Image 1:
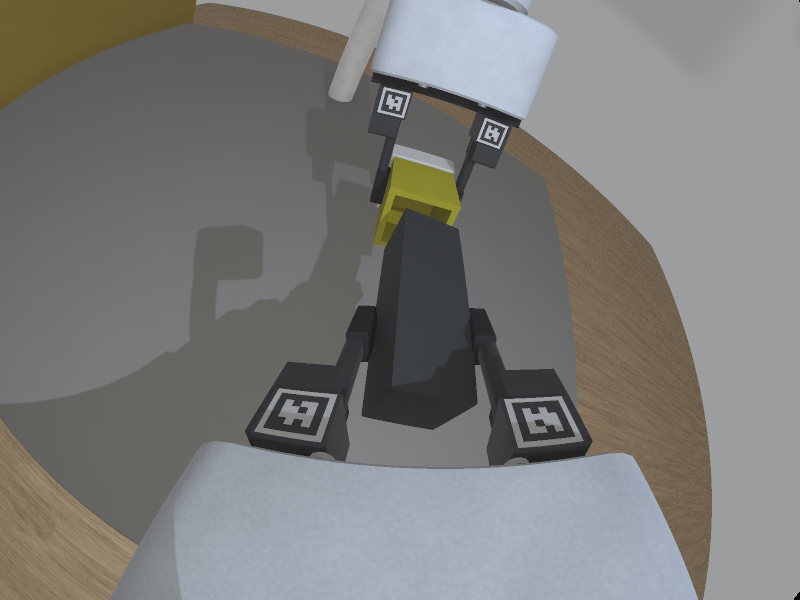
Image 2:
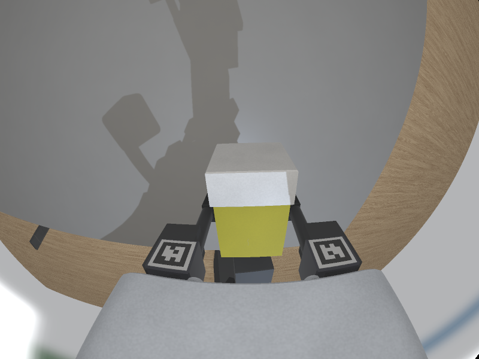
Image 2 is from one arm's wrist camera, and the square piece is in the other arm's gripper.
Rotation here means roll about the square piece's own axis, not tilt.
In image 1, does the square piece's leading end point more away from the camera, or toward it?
Away

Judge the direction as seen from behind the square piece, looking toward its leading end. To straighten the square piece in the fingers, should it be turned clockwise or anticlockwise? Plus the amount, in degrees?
Anticlockwise, 25°
